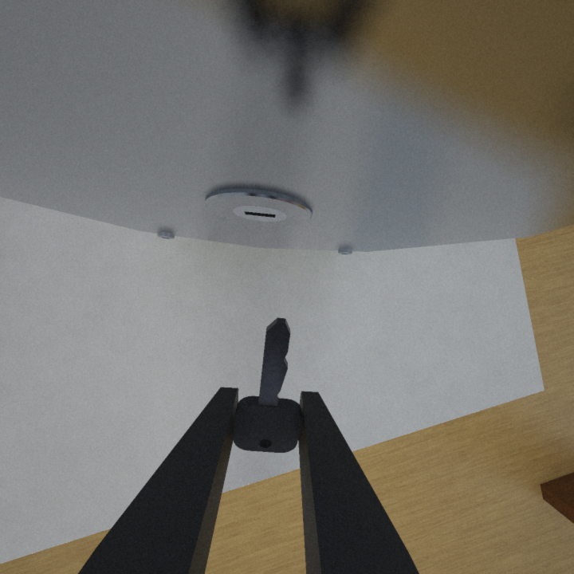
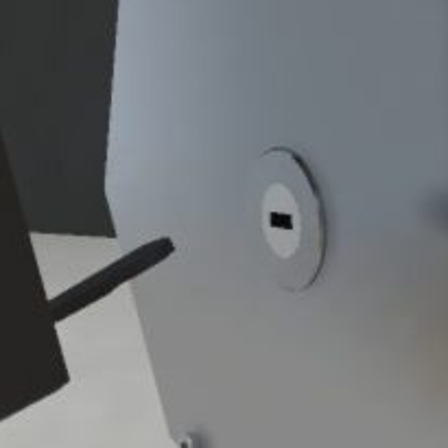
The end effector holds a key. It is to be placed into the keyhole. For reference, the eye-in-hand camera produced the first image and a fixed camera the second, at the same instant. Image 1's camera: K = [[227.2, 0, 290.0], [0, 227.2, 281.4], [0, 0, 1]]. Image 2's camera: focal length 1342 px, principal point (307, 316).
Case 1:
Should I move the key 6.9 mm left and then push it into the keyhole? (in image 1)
Not yet. Swing the key's back end 21° closer to the camera, pivoting on its leading end. Turn it 3° clockwise, as seen from its back end. Then make that move, and guide it straight in.
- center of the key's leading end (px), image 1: (281, 320)
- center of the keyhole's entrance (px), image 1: (260, 214)
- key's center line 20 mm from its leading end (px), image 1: (273, 383)
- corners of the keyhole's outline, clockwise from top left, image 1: (244, 211), (275, 214), (275, 217), (245, 214)
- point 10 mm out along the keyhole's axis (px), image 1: (257, 256)
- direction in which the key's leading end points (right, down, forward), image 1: [0.13, -0.92, -0.37]
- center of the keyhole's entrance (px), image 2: (281, 220)
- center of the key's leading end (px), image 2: (169, 243)
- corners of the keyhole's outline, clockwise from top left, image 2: (269, 211), (291, 214), (292, 230), (270, 226)
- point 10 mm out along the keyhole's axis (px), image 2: (230, 228)
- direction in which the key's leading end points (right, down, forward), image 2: [0.77, -0.50, 0.39]
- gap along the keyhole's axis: 24.9 mm
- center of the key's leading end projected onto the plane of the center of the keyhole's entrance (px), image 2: (303, 222)
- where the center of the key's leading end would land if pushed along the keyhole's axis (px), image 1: (289, 217)
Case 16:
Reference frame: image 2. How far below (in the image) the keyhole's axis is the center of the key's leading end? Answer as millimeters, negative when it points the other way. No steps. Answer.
+0.9
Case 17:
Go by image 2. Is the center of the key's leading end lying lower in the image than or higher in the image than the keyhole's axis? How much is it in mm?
0.9 mm lower
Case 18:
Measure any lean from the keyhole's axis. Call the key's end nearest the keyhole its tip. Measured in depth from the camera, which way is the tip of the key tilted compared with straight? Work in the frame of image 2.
Toward the camera
